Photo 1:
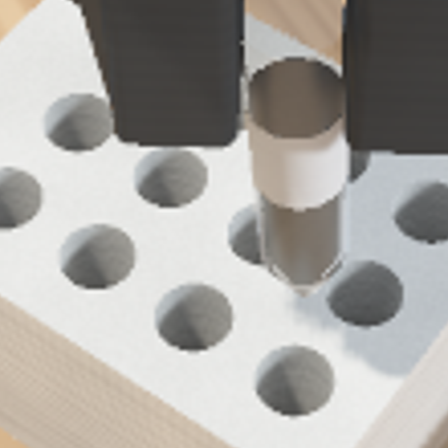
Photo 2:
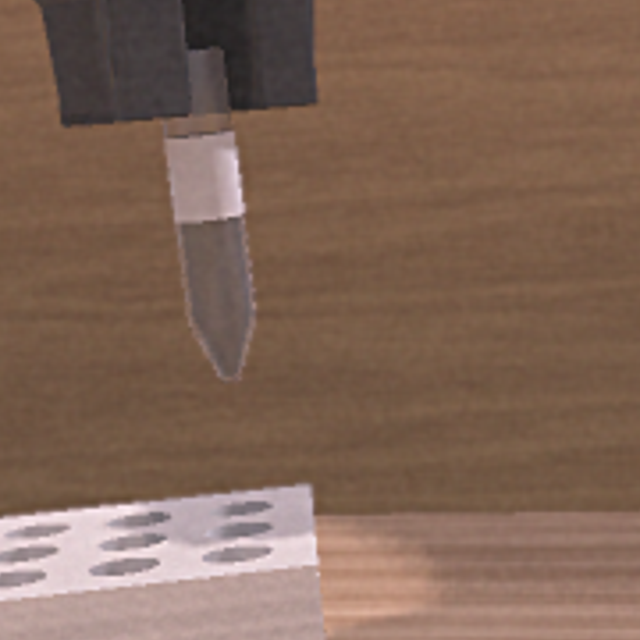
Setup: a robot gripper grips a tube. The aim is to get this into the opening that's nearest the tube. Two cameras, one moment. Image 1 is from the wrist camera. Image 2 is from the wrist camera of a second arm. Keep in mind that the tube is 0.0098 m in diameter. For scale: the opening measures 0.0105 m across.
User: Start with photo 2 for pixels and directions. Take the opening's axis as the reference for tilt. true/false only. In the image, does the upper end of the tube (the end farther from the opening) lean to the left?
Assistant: true
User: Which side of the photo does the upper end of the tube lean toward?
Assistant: The left.
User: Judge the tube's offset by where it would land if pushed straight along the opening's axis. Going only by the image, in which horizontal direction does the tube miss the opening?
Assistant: Rightward
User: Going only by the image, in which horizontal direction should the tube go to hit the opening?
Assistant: Leftward
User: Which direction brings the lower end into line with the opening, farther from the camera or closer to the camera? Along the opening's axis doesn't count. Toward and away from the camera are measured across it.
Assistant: farther
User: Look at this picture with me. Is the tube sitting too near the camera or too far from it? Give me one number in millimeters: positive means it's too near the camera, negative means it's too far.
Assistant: +1 mm
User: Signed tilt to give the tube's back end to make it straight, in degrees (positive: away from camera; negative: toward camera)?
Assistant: +2°
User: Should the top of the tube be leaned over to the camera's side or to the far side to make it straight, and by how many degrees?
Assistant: To the far side, 2 degrees.
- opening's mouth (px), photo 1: [294, 380]
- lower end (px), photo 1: [305, 287]
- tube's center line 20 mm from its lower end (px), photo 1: [300, 189]
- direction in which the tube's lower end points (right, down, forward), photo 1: [0.04, 0.51, 0.86]
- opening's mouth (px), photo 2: [237, 554]
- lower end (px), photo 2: [230, 380]
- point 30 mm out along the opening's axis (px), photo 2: [217, 348]
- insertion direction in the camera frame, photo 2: [0.09, 1.00, 0.03]
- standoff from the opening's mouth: 0.025 m
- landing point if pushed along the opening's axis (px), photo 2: [246, 554]
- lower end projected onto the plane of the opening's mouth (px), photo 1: [300, 391]
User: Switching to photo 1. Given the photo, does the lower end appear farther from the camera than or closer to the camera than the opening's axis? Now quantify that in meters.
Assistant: 0.002 m closer
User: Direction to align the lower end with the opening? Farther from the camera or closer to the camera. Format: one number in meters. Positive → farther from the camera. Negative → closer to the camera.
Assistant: 0.002
